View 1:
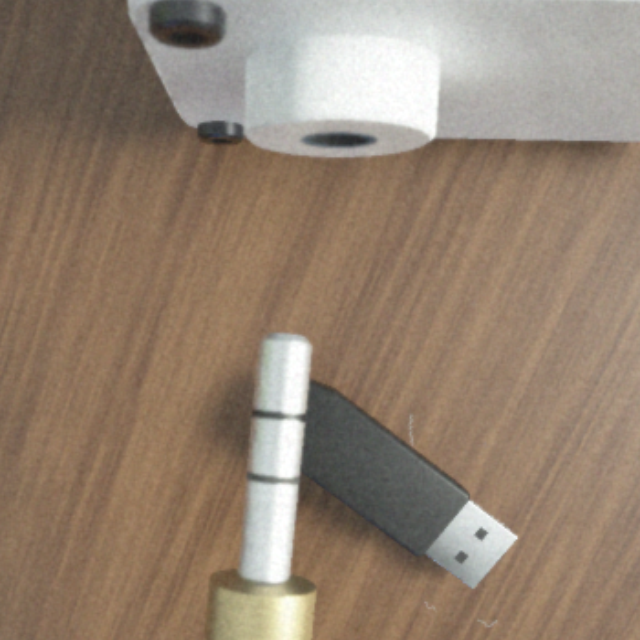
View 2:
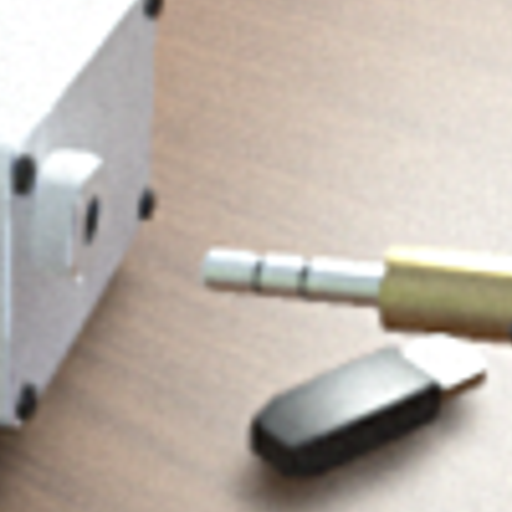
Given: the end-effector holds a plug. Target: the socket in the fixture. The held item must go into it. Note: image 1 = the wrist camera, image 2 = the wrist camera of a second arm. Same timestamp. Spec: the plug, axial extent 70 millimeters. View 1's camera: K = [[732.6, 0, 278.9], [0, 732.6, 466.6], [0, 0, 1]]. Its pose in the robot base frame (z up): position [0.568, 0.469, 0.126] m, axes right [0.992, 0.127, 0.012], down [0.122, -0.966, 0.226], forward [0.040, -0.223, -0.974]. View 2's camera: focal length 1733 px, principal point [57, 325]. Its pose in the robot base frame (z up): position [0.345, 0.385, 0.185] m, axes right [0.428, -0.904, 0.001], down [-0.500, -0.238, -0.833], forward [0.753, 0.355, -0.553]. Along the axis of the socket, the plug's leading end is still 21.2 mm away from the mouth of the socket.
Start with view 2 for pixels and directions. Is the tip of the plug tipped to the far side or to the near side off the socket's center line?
far side
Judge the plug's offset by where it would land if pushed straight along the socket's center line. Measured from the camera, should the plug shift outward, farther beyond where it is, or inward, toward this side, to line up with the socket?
Outward
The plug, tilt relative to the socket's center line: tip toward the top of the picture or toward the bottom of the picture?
down
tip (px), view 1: [286, 335]
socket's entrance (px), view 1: [339, 140]
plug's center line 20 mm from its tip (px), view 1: [270, 501]
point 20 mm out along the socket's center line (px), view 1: [333, 326]
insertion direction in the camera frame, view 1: [0.02, -0.97, -0.23]
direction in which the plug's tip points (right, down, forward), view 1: [0.09, -0.99, -0.10]
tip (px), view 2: [206, 269]
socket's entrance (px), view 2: [91, 220]
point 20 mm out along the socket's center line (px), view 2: [208, 240]
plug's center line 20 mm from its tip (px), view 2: [326, 282]
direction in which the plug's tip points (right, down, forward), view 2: [-0.91, -0.11, 0.40]
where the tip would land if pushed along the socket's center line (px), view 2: [81, 247]
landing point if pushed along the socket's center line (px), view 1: [289, 143]
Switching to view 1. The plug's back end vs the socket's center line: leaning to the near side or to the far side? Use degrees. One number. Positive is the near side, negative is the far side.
8
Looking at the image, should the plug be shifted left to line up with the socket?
No
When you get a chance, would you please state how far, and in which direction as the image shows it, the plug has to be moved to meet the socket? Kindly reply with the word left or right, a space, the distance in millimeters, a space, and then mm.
right 5.5 mm
